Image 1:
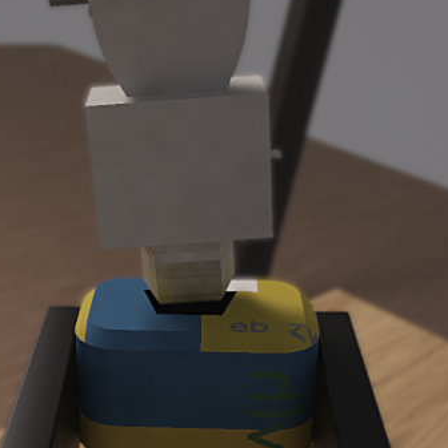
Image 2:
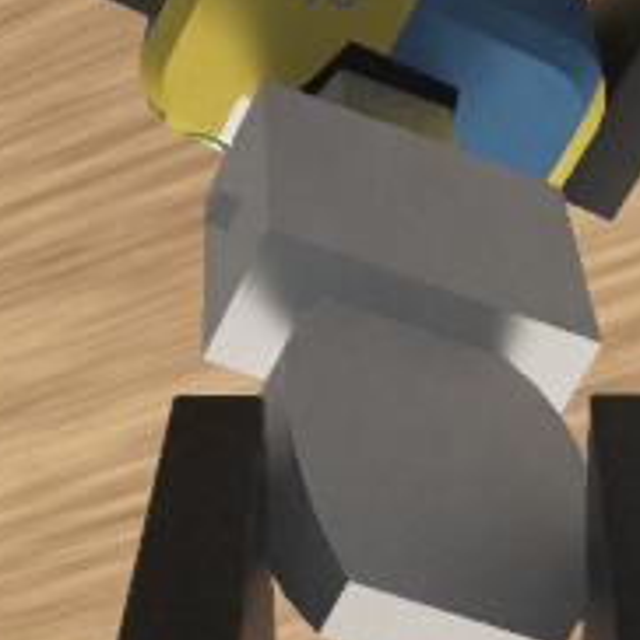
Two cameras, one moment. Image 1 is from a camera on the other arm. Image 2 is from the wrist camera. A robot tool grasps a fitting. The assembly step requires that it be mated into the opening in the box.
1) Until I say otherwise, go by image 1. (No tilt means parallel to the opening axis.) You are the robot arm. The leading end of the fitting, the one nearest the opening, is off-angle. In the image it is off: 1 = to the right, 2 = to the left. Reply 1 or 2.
1

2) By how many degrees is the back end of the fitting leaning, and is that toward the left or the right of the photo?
4.2°, toward the left.

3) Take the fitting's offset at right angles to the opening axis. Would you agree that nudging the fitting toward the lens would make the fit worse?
No

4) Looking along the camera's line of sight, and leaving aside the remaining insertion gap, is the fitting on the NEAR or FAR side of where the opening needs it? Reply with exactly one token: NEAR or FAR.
FAR

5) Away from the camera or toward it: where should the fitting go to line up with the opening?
Toward it

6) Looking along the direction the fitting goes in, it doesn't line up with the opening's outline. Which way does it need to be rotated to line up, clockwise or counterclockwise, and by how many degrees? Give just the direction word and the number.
clockwise 2.2
